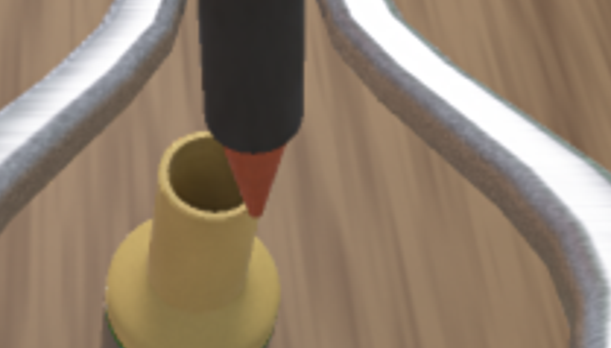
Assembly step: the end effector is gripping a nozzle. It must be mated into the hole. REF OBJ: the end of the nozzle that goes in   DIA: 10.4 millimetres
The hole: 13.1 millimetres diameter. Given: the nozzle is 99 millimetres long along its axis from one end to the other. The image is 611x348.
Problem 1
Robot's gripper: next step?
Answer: Tilt the nozzle's upper end 7° right and 4° away from the camera, pivoting on its leading end. Shift the nozzle 7.0 mm left and 5.1 mm away from the camera. Then slide it straight in.
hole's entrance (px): [212, 173]
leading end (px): [255, 211]
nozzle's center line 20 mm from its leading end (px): [254, 129]
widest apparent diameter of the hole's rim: 91 px
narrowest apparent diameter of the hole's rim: 75 px
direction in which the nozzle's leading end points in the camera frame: [0.01, 0.72, 0.70]
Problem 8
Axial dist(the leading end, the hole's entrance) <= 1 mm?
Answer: yes
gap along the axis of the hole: 0.3 mm
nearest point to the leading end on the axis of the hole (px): [213, 172]
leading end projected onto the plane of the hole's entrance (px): [255, 212]
